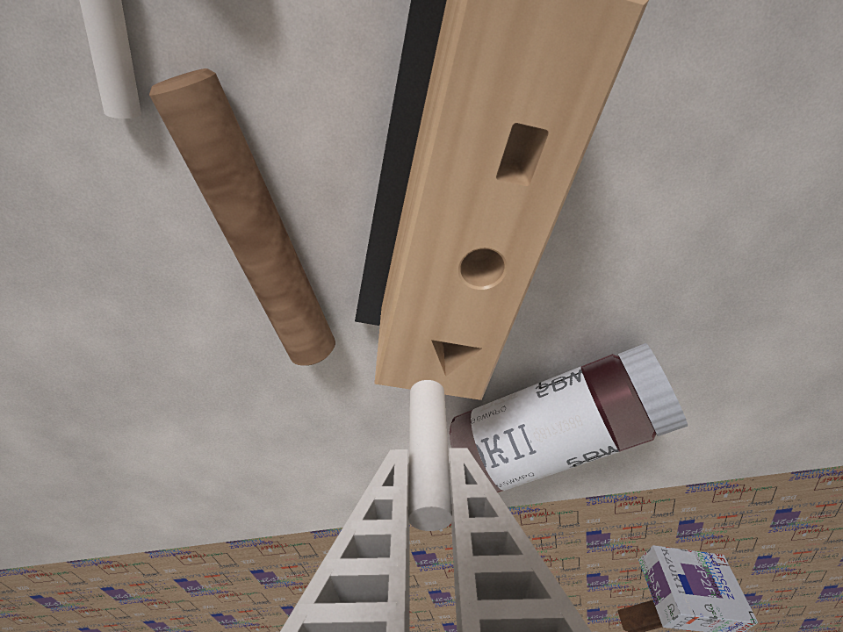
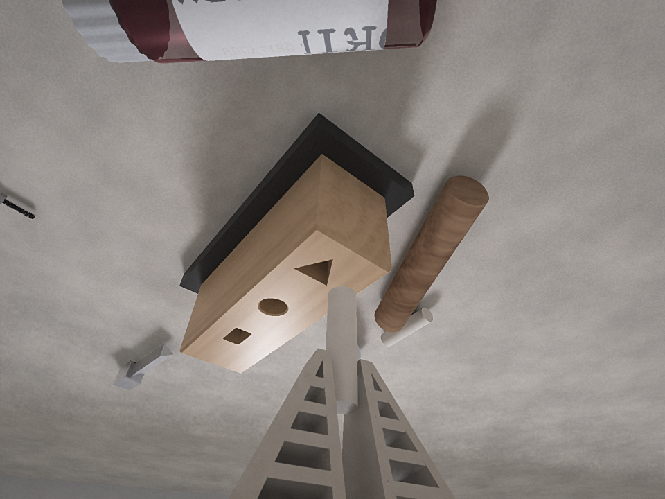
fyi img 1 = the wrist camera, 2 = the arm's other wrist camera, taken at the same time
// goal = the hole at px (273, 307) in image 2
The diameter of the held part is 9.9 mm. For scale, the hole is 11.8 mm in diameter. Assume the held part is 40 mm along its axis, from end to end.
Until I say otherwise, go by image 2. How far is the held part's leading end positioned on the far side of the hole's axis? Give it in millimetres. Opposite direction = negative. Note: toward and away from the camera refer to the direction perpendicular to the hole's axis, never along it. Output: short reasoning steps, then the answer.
Image 2: leading end at [342, 294], hole at [273, 307]
Image 1: leading end at [427, 392], hole at [482, 269]
Let g be the gap along the axis, d the offset away from image 2's camera, and s the offset to the right in image 2
s ≈ 25.9 mm
In image 2 it looks -7.6 mm out along the axis: 0.83 g + 0.56 d - 0.05 s = -7.6
In image 1 it looks 31.4 mm out along the axis: 0.53 g - 0.84 d + 0.09 s = 31.4
Solving: g = 11.0 mm, d = -27.6 mm
Answer: -27.6
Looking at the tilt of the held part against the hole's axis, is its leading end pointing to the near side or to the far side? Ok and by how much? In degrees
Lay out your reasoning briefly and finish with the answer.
If it were straight, the held part would be seen about 53° from end-on
It's seen about 53° from end-on
Its back end leans 53 - 53 = 0°
Answer: 0°
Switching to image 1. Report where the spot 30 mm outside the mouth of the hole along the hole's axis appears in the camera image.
[497, 341]
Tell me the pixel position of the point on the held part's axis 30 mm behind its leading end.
[429, 482]
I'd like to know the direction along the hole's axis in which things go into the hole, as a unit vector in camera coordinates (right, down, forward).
[-0.01, -0.60, 0.80]
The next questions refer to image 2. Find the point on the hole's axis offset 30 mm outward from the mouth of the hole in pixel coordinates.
[262, 375]
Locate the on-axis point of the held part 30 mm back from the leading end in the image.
[341, 375]
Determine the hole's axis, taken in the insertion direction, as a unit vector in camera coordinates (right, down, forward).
[0.03, -0.73, 0.69]
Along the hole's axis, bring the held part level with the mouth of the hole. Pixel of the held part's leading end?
[342, 271]
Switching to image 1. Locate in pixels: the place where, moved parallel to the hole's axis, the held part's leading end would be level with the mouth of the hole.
[426, 366]
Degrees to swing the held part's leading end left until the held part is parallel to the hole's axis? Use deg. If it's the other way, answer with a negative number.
0
